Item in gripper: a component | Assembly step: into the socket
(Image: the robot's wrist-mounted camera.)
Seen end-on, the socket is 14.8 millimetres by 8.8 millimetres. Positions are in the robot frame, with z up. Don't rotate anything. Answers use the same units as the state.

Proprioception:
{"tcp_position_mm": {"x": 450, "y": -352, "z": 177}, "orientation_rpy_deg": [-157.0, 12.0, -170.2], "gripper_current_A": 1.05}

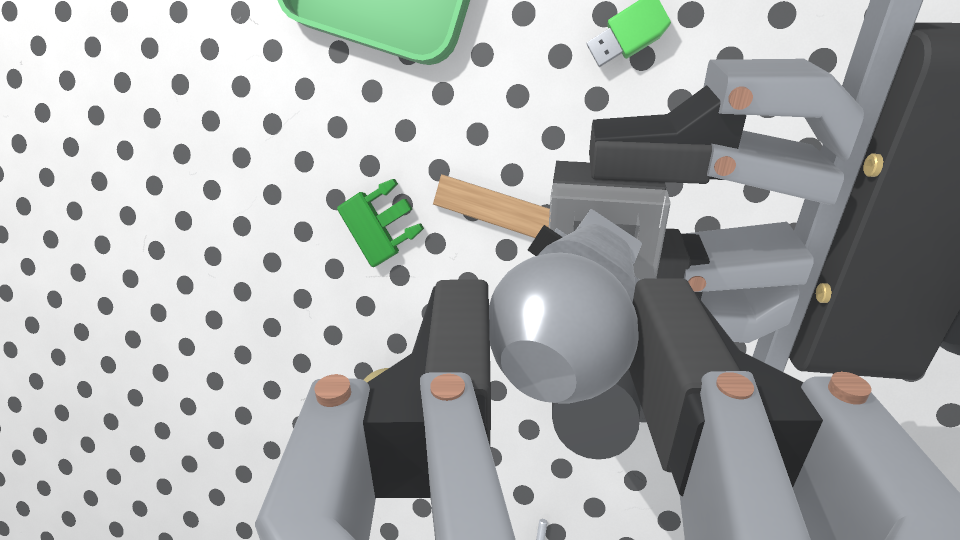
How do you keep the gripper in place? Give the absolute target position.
{"x": 450, "y": -352, "z": 177}
